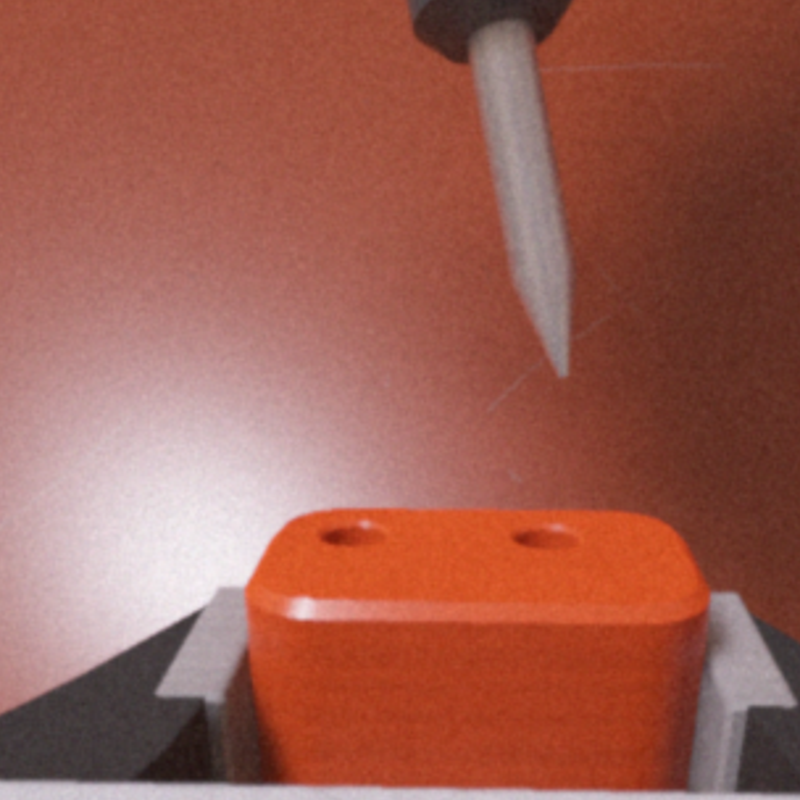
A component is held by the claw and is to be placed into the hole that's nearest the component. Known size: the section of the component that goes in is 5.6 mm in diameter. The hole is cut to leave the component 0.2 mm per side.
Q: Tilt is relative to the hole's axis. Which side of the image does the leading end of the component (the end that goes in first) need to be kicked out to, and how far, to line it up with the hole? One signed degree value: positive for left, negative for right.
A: 14°
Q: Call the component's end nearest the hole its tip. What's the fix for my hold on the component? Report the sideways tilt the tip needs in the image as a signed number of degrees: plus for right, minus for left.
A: -14°
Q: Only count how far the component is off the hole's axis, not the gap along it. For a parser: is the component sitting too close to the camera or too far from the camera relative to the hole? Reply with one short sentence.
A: It is too far from the camera.
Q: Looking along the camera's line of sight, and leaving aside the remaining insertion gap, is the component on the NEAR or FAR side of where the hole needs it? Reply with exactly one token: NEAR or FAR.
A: FAR
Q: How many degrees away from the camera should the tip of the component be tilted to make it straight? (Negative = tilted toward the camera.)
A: 17°
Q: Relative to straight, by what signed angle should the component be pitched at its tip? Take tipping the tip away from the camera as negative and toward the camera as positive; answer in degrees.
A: -17°
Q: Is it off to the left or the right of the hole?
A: right
